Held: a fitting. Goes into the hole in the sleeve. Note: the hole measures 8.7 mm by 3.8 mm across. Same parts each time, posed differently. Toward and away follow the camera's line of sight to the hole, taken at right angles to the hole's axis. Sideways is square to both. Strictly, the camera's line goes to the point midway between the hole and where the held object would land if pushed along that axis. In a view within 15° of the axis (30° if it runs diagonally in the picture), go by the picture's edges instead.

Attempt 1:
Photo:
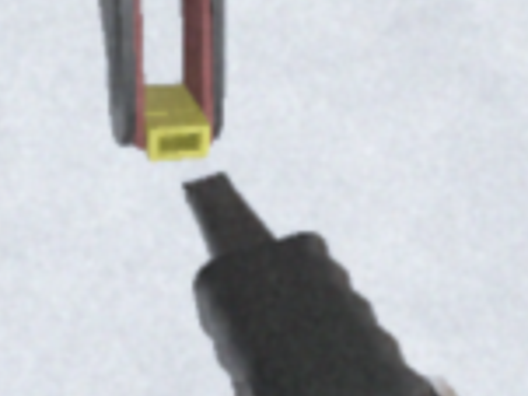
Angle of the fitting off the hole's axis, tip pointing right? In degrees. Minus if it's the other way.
0

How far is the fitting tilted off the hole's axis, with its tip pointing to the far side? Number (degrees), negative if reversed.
0

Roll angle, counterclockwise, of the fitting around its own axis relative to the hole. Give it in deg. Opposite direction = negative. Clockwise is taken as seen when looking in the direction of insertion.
+13

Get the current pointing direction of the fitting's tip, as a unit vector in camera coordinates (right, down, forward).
[-0.20, -0.39, 0.90]

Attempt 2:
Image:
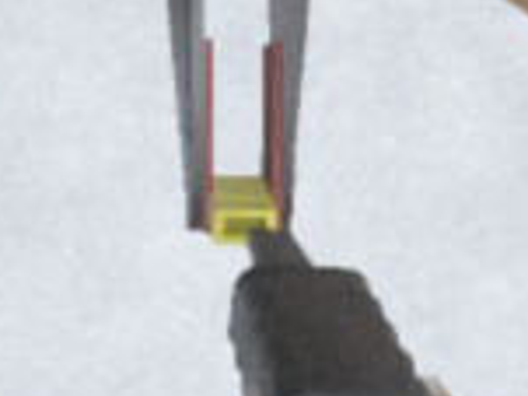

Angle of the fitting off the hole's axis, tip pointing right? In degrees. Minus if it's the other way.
0

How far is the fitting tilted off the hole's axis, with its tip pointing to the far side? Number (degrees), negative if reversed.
0

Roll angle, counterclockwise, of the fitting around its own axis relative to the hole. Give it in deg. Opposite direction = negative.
-4

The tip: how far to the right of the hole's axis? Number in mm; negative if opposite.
+3.7

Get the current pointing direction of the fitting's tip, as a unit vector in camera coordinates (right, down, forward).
[-0.01, -0.23, 0.97]

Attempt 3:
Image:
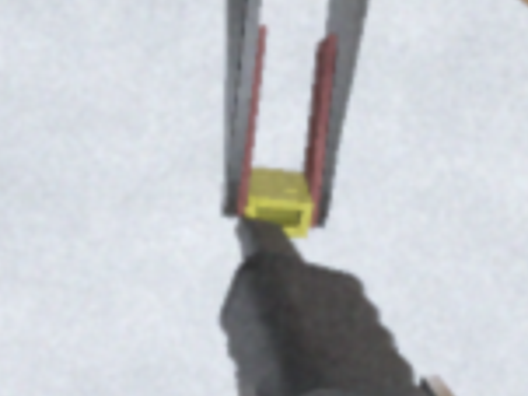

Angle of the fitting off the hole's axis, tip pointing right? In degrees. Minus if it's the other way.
-6

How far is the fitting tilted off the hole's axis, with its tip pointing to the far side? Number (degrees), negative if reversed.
-4

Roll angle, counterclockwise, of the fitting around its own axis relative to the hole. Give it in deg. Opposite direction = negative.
-12

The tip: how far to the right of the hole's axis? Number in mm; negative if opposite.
-4.5

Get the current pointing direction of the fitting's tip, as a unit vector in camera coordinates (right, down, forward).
[-0.04, -0.27, 0.96]

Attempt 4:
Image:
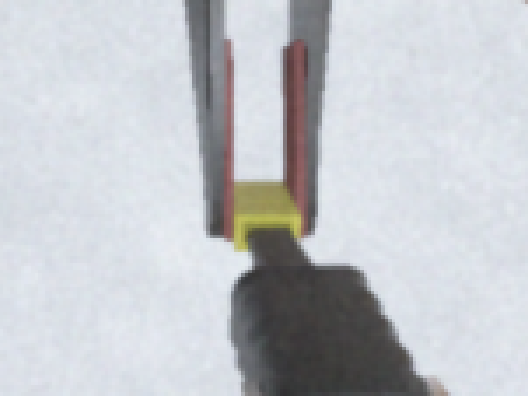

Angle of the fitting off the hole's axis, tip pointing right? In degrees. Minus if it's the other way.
0

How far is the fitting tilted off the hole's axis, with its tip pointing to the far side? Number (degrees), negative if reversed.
0

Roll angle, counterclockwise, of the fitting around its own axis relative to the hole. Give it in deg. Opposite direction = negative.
0

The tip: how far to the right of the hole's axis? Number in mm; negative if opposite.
0.0

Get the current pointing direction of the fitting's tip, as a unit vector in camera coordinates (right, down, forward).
[-0.01, -0.23, 0.97]

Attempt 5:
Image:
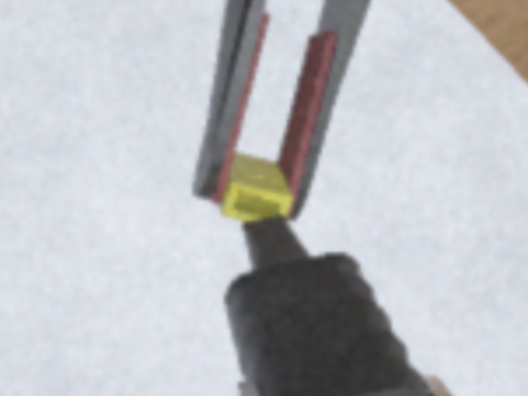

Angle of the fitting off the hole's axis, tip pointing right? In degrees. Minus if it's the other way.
-1

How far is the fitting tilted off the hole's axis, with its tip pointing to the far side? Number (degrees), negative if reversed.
-1

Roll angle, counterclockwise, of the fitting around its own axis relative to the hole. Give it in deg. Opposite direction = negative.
+28

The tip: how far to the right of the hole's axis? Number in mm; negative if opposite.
+0.1

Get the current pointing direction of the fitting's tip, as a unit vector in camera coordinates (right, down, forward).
[-0.03, -0.27, 0.96]

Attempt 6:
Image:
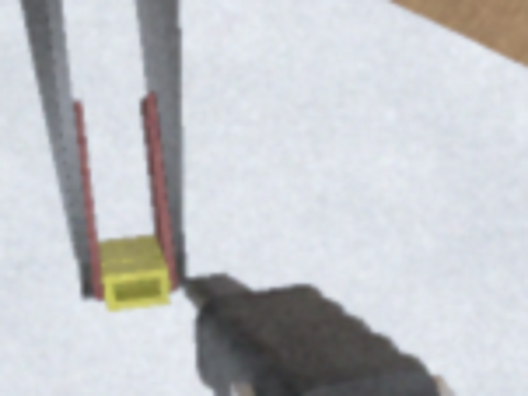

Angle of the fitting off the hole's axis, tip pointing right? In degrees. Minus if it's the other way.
-8

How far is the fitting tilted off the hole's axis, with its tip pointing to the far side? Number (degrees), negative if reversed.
+2

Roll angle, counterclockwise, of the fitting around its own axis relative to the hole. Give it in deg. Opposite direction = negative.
-2

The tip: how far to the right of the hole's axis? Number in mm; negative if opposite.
+12.5

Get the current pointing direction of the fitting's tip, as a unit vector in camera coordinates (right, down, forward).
[-0.19, -0.10, 0.98]

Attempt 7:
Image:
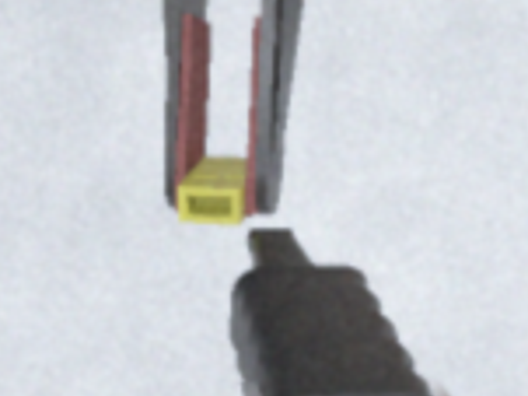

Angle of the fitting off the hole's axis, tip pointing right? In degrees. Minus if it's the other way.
-19

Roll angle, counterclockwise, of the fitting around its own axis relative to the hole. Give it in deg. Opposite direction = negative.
-2

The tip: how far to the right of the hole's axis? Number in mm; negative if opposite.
+12.5

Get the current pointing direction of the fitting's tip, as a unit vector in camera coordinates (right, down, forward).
[-0.01, -0.23, 0.97]

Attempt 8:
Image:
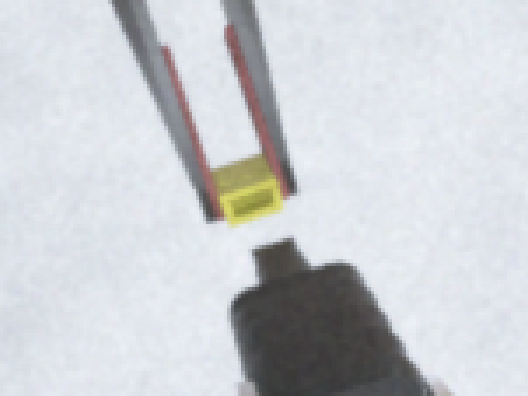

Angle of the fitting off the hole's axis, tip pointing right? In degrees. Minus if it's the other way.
0

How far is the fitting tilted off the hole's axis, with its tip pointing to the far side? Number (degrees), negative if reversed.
0

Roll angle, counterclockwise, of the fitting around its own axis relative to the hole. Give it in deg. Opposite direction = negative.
-1

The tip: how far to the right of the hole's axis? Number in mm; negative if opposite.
+0.3

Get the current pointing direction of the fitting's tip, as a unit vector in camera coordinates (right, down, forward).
[0.00, -0.19, 0.98]
